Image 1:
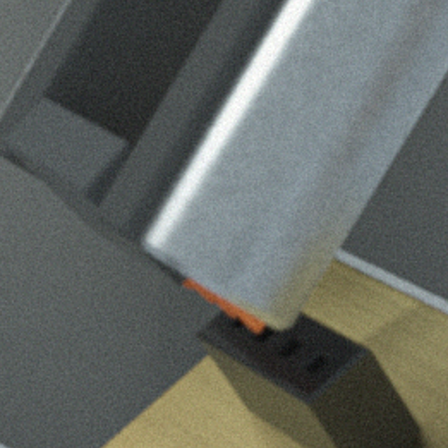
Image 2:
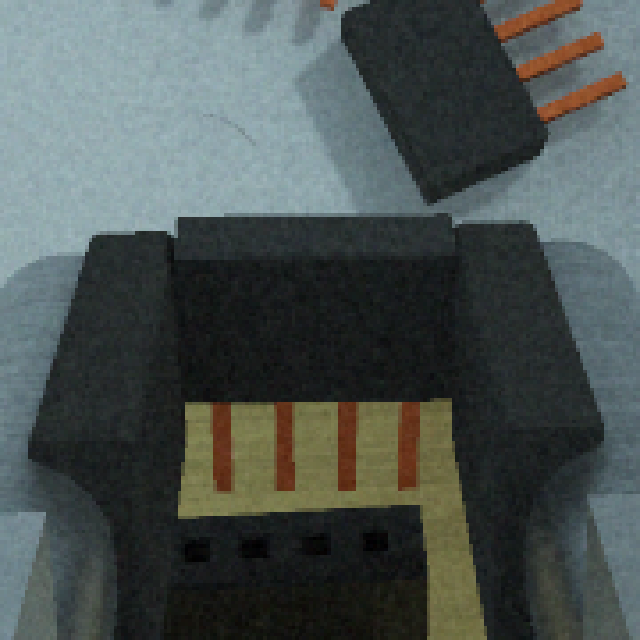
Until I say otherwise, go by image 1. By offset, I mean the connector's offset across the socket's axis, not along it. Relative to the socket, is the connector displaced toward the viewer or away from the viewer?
Away from the viewer
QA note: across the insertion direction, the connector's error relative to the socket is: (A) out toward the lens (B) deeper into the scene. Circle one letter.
B
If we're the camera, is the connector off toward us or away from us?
away from us
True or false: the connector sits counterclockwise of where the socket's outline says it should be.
False.
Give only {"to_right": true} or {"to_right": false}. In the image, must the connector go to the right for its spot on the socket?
{"to_right": true}
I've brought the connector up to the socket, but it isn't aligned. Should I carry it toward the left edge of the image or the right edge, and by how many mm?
The right edge, 2.2 mm
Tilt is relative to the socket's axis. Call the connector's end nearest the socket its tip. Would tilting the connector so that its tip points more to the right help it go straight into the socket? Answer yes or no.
no
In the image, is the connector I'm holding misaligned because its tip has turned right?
Yes
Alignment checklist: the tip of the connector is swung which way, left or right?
right
